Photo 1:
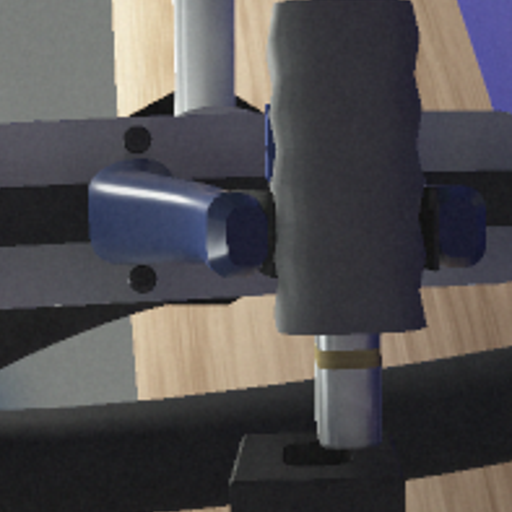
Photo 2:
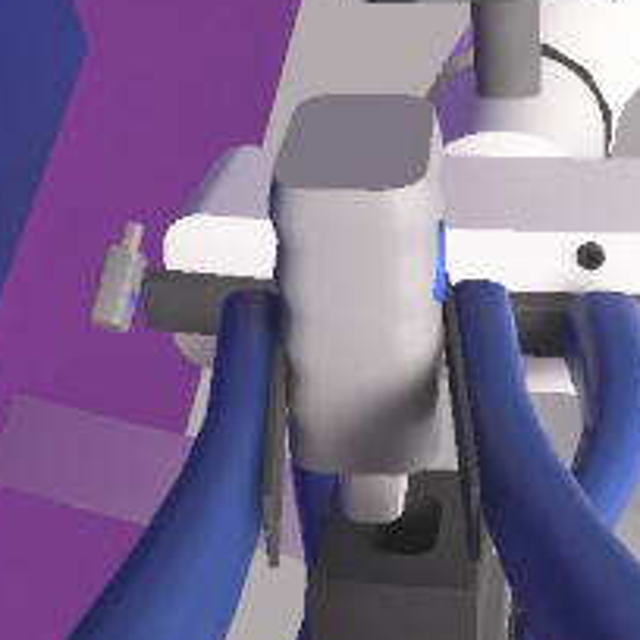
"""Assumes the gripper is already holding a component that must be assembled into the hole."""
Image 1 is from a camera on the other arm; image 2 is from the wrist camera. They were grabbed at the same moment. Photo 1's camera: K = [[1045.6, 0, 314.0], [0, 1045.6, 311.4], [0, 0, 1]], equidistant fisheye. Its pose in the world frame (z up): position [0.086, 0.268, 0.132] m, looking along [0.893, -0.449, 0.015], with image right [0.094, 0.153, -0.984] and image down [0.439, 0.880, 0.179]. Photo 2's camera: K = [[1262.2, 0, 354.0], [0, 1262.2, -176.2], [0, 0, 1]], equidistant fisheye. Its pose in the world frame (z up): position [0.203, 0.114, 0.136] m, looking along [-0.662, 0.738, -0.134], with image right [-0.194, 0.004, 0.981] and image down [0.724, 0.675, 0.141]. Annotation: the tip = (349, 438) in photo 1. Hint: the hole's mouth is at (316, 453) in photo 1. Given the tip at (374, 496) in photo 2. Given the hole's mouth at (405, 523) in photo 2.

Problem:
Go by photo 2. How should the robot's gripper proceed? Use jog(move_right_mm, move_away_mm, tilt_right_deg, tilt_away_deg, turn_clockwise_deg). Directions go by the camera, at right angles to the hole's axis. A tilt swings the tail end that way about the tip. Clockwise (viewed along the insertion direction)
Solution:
jog(2.7, -2.2, 0, 0, 4)

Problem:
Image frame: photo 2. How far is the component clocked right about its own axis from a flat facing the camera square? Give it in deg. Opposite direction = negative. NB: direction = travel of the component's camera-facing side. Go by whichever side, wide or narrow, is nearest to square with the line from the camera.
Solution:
-8

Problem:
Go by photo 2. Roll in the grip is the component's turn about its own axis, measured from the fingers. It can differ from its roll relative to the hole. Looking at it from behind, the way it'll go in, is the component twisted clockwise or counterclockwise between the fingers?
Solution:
clockwise

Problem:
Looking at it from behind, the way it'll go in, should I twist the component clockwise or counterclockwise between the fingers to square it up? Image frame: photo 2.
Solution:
counterclockwise

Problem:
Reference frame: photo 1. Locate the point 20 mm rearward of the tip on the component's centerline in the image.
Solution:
(343, 221)

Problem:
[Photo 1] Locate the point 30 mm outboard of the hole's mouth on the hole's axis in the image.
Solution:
(307, 133)

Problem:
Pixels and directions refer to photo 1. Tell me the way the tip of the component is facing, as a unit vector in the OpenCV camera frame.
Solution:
[0.03, 0.99, 0.13]

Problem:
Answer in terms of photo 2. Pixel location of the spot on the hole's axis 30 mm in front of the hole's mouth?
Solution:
(396, 264)

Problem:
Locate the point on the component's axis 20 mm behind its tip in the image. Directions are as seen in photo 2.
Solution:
(366, 330)

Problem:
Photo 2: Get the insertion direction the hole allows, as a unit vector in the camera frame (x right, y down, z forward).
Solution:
[0.04, 0.98, 0.22]

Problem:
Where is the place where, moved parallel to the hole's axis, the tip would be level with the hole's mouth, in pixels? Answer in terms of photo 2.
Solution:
(375, 509)

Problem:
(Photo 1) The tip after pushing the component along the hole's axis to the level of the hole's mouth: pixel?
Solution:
(349, 457)
